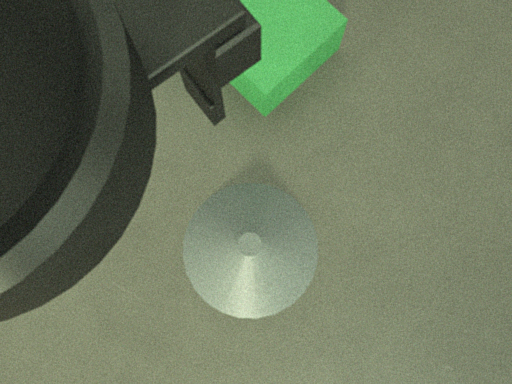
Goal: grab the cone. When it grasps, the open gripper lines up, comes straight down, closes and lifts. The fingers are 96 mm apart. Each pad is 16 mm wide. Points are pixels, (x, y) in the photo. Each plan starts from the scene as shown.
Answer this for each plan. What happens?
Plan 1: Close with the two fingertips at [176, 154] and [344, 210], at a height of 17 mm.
The fingers miss it, and close on air.
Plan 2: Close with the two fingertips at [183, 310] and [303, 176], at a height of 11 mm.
It slips out of the fingers as they lift.
